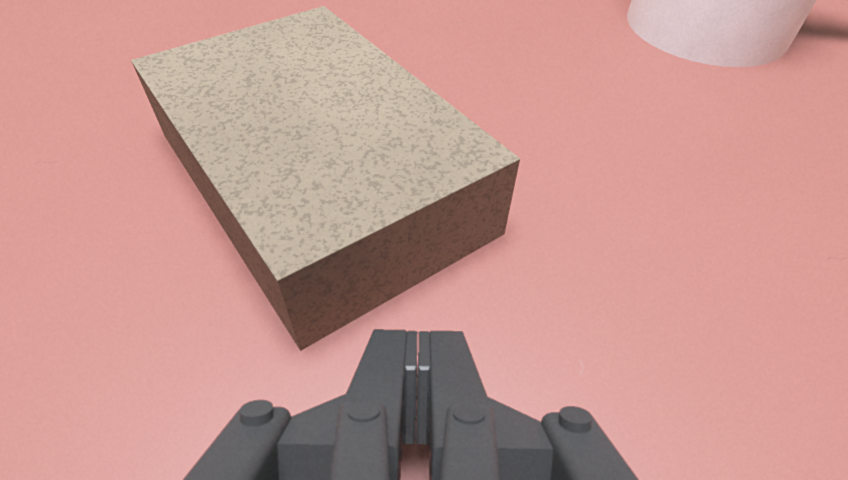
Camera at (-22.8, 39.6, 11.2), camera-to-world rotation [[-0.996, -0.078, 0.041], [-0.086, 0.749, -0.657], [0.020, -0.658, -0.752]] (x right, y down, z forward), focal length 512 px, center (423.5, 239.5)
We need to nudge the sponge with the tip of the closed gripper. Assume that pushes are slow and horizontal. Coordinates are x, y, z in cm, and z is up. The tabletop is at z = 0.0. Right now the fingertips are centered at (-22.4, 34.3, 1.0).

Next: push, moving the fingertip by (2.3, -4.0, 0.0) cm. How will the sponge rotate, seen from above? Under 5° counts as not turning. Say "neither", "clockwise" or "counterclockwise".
neither

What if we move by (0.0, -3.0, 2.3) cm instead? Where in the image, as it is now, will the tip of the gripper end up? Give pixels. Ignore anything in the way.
(431, 190)
